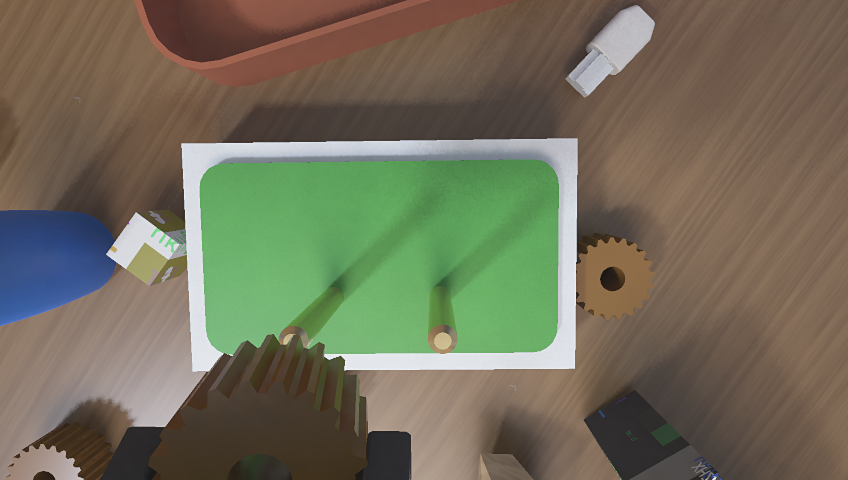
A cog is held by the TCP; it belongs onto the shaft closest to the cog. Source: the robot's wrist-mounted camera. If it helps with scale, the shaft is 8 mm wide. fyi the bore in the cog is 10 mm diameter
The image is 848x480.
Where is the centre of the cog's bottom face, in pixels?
(281, 417)
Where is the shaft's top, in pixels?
(291, 342)
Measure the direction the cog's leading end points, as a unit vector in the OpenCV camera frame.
[-0.10, -0.14, 0.99]
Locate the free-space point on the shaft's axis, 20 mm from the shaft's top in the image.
(270, 365)
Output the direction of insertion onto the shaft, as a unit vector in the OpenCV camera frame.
[0.02, -0.09, 1.00]
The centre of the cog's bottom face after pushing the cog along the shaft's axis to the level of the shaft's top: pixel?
(322, 355)
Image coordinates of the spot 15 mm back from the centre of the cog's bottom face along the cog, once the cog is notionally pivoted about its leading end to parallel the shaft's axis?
(257, 452)
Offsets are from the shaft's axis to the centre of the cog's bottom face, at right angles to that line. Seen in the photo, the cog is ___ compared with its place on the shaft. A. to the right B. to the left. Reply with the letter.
A
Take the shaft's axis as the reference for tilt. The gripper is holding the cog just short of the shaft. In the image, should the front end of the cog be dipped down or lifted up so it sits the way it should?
down
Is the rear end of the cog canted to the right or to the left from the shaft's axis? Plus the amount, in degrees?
7° right
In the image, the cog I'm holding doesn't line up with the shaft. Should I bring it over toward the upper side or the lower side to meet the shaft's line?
upper
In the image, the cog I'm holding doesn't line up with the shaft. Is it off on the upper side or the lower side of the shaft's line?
lower
